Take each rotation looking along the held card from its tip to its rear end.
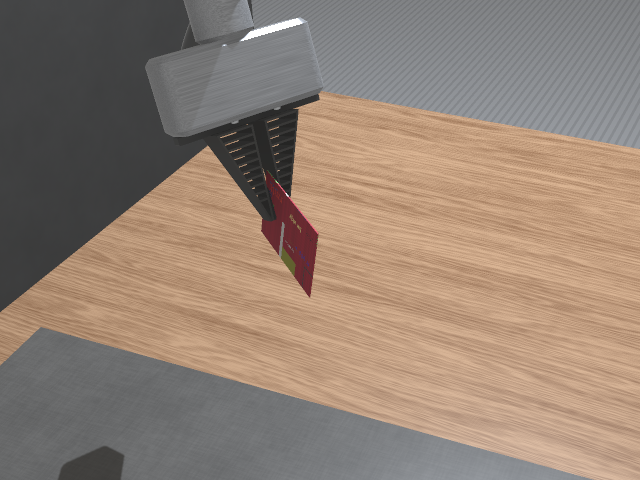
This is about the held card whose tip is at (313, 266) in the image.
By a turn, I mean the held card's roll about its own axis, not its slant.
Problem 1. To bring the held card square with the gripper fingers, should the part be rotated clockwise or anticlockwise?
anticlockwise
